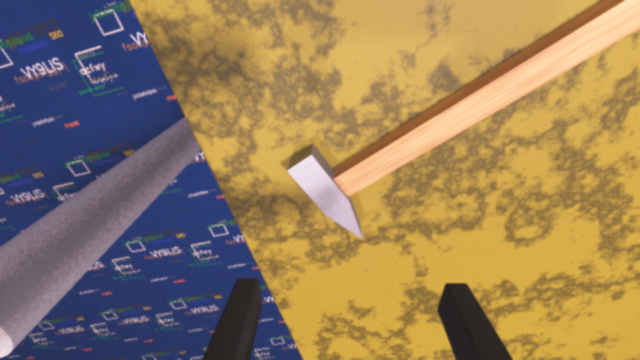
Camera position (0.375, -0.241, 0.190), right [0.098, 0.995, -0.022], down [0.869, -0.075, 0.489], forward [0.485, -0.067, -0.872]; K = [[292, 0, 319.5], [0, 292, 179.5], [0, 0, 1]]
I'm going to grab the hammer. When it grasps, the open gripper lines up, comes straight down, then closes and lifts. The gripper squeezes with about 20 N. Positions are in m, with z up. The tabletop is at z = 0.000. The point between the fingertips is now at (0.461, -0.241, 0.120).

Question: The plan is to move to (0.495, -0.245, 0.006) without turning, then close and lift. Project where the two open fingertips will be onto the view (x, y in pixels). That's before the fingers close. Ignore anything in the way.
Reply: (294, 198) and (378, 200)

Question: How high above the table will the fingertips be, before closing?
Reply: 0.006 m

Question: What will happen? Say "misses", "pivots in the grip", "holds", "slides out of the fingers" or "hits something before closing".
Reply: holds

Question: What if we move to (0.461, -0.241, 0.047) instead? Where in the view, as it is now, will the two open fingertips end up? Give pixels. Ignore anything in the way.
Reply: (286, 186) and (396, 188)

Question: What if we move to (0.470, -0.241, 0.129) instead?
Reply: (261, 329) and (446, 334)

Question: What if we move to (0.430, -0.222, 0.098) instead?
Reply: (305, 181) and (480, 184)

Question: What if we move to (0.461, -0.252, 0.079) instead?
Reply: (255, 223) and (388, 226)

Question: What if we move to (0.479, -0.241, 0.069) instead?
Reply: (286, 236) and (404, 238)

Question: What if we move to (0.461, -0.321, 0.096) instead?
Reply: (93, 257) and (235, 260)

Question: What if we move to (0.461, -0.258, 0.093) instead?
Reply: (233, 242) and (377, 245)

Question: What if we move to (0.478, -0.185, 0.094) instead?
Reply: (401, 263) and (543, 266)
